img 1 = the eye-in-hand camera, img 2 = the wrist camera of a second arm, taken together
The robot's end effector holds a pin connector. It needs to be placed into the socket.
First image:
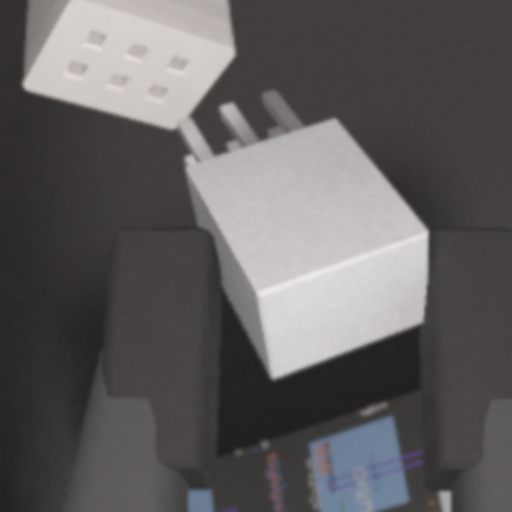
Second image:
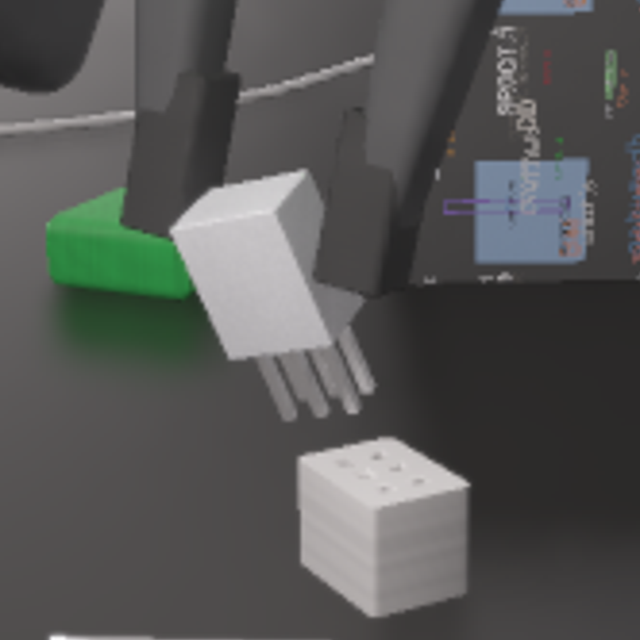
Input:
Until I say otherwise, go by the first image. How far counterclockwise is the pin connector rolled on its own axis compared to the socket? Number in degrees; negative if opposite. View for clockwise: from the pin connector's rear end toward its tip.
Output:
35
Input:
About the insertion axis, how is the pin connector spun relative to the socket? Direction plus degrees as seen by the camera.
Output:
CCW 35°
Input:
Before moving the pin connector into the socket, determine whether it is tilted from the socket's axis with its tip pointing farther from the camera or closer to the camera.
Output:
farther
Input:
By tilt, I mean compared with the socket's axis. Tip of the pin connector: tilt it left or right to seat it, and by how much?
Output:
Right by 14°
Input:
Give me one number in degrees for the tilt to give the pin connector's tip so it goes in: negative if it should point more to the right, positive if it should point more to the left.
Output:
-14°
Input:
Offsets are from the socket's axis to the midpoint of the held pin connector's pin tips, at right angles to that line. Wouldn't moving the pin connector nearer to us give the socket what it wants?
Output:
Yes
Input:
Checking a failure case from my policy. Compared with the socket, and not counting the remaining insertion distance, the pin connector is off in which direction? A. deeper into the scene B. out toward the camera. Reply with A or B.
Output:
A
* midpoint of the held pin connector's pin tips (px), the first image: (230, 128)
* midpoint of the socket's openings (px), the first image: (128, 68)
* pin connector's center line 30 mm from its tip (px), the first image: (339, 292)
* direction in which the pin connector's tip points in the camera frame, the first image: [-0.39, -0.67, 0.64]
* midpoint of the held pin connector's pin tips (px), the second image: (329, 403)
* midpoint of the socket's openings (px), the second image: (381, 471)
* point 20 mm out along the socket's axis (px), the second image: (380, 327)
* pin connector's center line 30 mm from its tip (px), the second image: (245, 214)
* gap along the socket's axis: 5.9 mm
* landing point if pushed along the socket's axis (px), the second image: (330, 443)
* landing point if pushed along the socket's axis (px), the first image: (225, 91)
